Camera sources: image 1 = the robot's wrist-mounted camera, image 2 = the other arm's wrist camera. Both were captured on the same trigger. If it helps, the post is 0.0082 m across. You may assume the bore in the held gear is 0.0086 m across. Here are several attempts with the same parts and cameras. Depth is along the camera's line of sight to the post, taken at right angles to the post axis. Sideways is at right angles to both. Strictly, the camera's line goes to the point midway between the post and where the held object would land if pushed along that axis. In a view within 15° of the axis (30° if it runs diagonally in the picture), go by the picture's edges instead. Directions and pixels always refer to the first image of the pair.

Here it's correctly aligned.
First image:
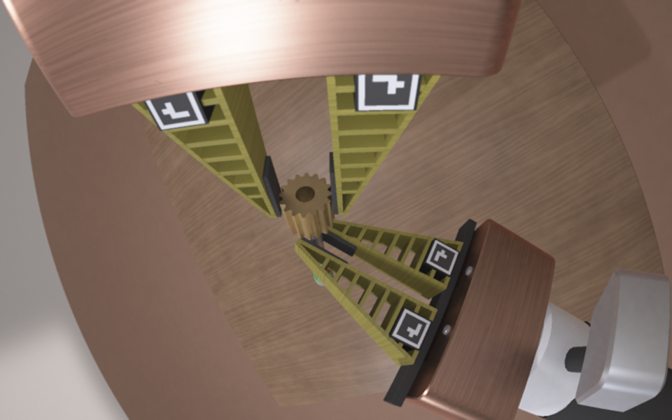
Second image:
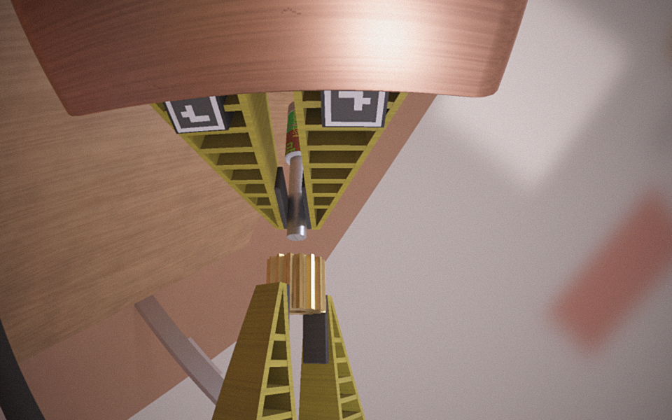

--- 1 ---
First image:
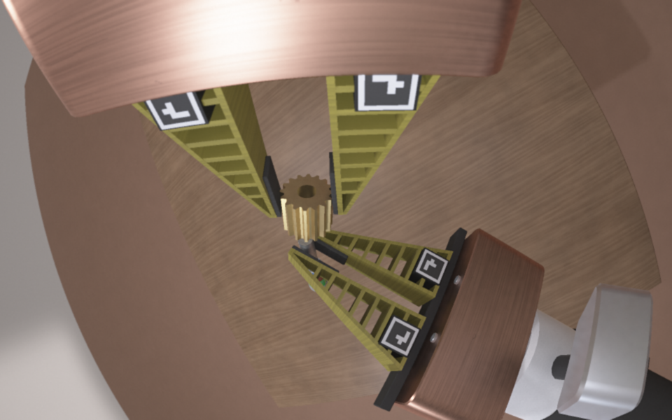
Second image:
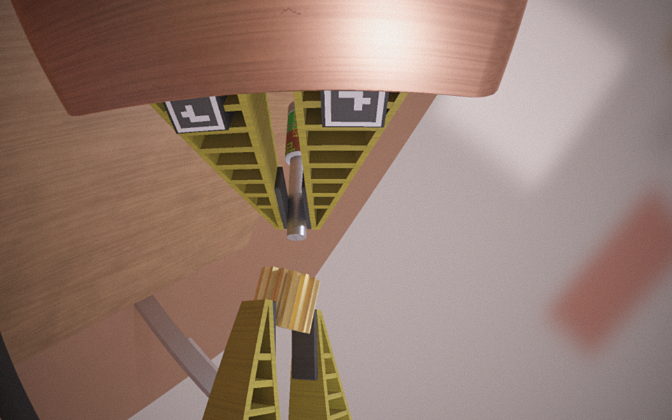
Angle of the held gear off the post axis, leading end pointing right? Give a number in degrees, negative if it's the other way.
-7.9
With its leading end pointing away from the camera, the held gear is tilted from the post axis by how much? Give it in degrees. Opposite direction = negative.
-9.8

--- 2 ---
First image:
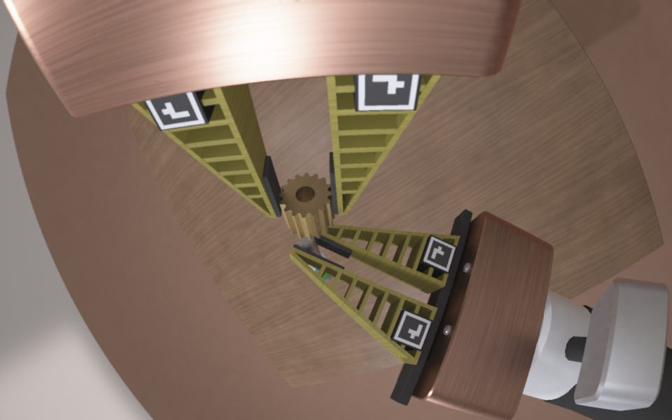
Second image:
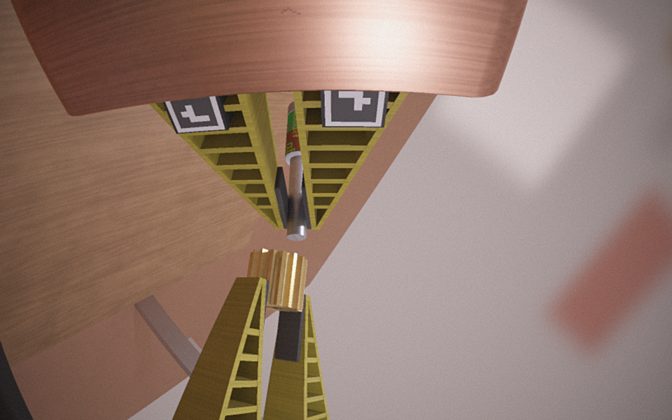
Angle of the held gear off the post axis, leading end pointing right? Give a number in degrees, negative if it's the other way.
-3.6
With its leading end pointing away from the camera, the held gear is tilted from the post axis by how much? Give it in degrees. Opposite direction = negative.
-4.6

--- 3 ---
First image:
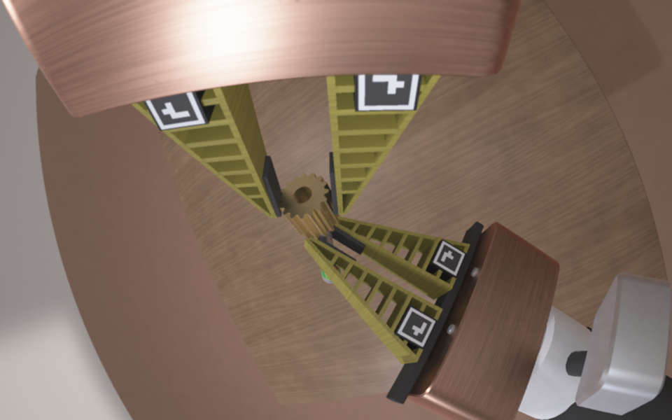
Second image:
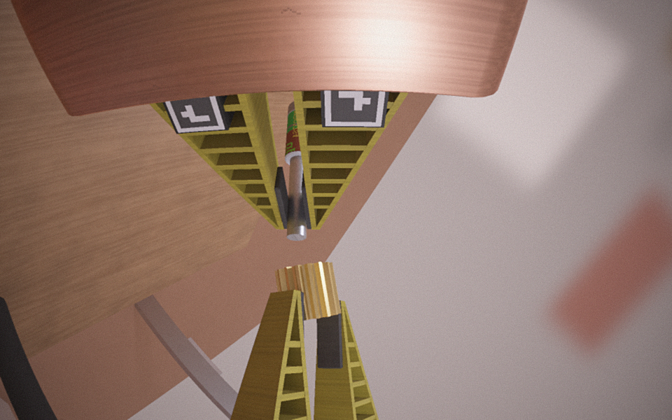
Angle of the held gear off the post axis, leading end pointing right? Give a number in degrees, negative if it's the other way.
+12.7

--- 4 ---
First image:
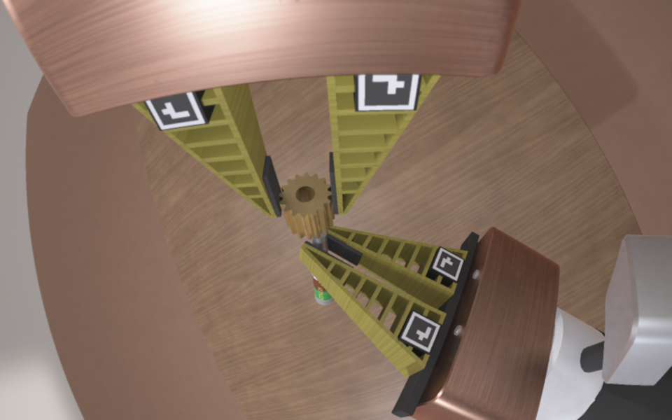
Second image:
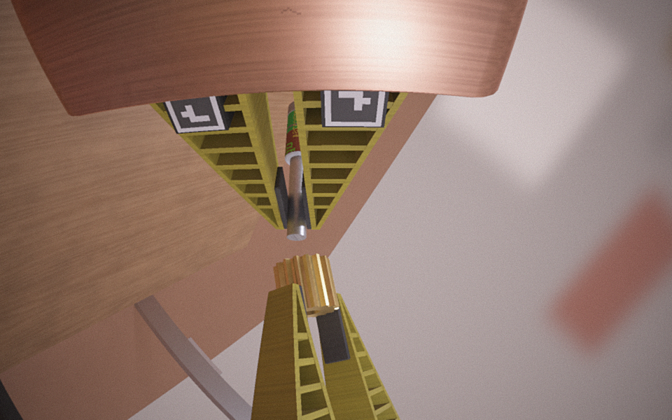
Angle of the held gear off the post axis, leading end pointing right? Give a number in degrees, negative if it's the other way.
+3.2
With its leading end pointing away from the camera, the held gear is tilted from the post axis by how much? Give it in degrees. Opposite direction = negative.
+10.0

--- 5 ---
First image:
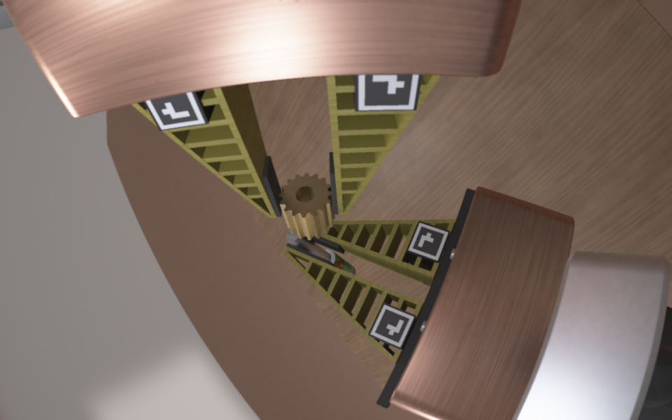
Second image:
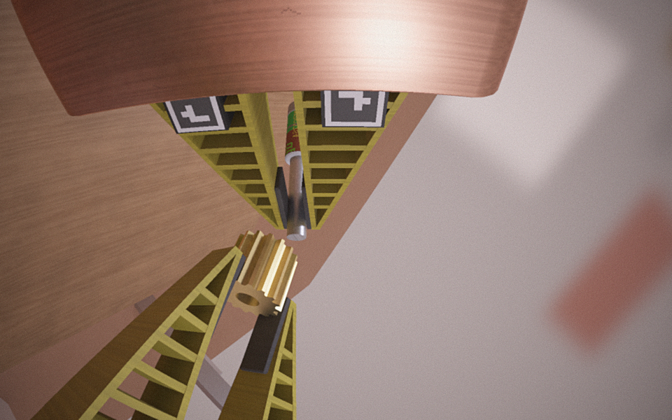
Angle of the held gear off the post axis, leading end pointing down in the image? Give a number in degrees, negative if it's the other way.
+17.3
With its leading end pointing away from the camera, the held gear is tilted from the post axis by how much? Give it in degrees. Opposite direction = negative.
+15.6
